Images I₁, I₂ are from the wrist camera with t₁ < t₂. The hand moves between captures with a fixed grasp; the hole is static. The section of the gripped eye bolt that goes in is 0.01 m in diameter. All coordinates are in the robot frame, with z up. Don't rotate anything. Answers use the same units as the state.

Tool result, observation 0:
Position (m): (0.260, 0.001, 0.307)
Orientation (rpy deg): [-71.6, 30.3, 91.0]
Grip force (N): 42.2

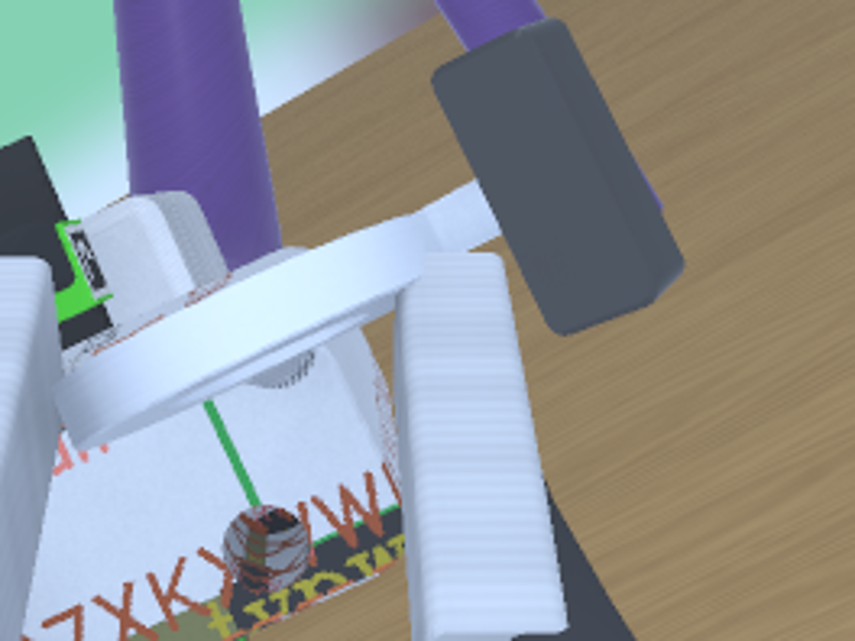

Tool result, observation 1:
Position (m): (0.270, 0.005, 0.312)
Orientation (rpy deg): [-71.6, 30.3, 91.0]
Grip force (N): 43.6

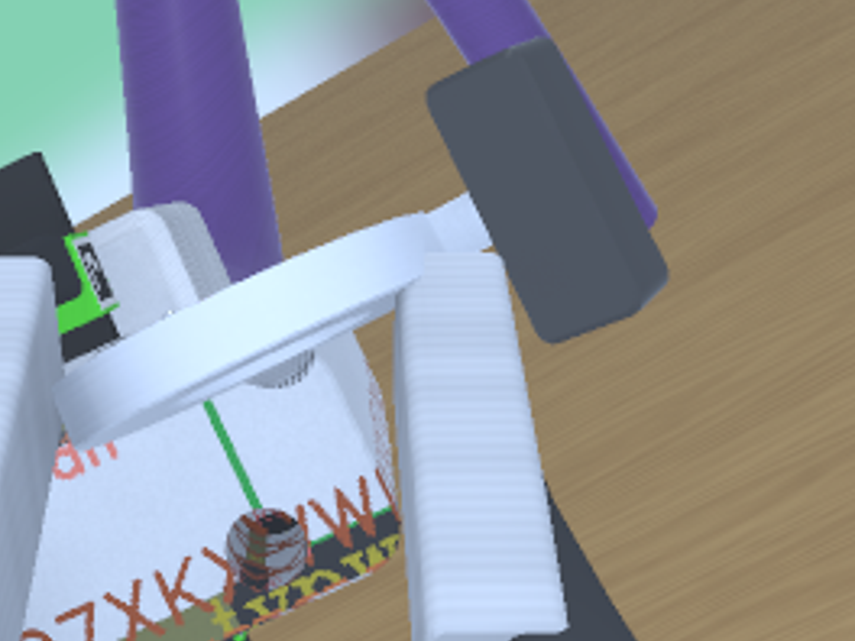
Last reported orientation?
[-71.6, 30.3, 91.0]
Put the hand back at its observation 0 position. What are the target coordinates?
(0.260, 0.001, 0.307)
